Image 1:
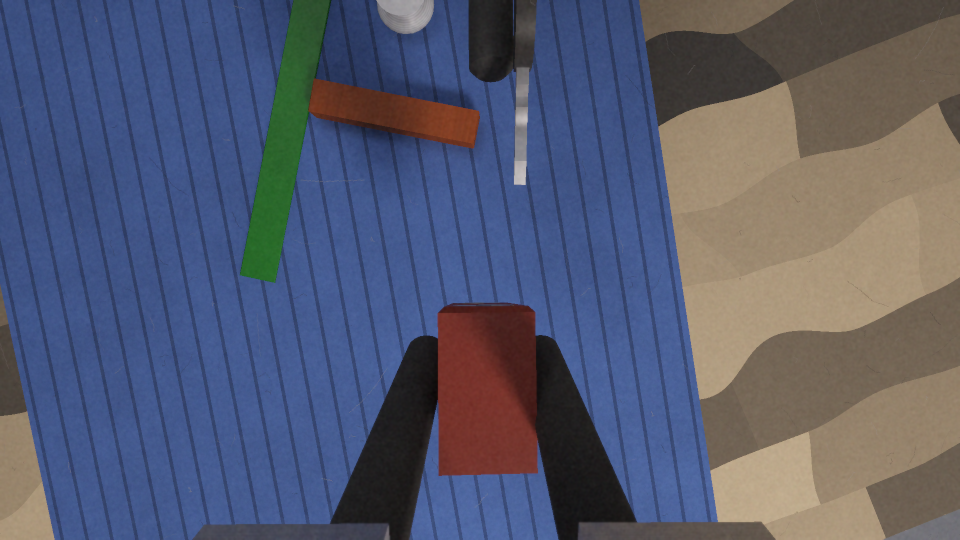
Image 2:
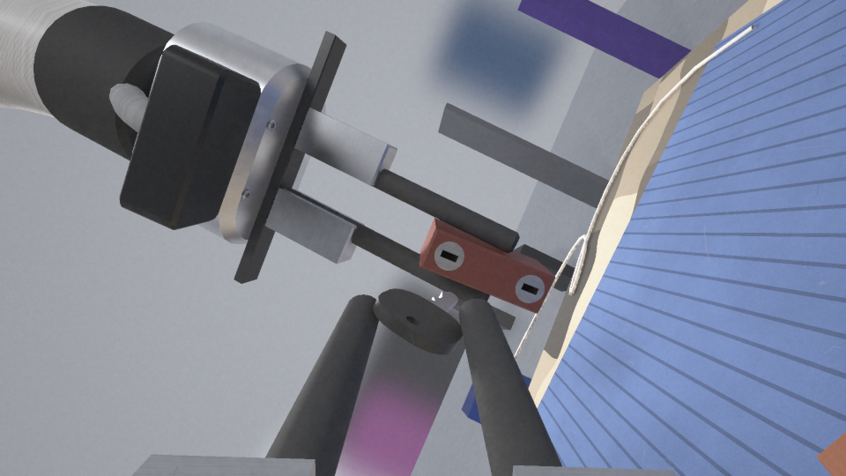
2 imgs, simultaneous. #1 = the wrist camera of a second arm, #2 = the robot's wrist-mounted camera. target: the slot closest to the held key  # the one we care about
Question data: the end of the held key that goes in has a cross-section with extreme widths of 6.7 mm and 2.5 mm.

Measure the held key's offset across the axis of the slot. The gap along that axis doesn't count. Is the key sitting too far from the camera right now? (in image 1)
Yes
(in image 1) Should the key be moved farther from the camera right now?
No
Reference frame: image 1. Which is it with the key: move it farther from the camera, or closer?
Move it closer to the camera, 3.3 mm.
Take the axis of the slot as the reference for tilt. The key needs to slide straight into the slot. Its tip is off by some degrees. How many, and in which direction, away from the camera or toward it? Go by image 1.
20 degrees, away from the camera.
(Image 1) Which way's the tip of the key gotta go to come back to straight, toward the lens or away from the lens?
Toward
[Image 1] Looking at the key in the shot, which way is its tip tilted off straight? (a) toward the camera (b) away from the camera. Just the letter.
b
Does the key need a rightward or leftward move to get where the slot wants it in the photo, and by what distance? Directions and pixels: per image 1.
Leftward, 8.0 mm
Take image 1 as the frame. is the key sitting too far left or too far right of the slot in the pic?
too far right
